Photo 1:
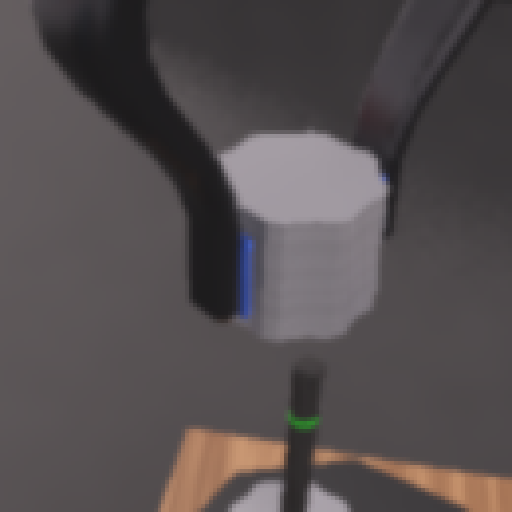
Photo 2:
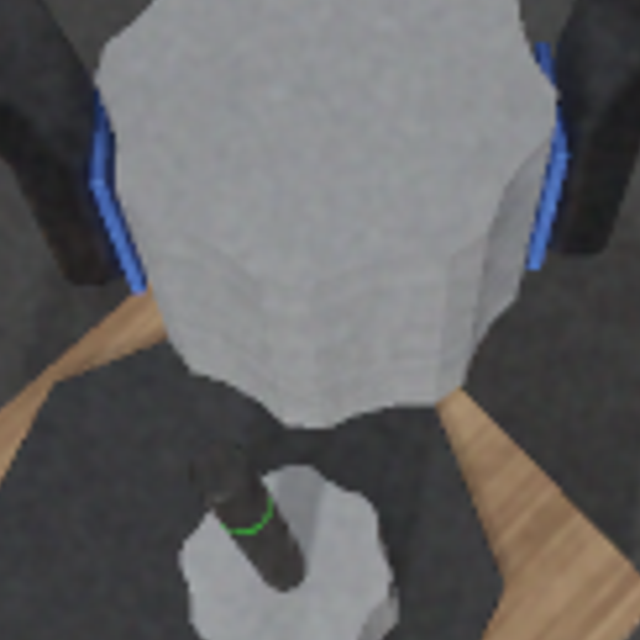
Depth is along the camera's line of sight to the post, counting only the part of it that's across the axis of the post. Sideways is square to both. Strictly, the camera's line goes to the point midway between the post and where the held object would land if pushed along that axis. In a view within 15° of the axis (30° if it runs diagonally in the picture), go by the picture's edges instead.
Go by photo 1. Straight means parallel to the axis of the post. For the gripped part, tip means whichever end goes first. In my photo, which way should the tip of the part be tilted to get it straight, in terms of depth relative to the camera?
Toward the camera
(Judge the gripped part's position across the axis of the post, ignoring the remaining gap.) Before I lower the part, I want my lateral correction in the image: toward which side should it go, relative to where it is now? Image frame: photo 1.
The right.
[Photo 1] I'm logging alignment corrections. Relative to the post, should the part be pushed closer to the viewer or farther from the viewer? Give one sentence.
It should be pushed farther from the viewer.
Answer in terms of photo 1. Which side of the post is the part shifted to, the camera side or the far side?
The camera side, 16 mm.
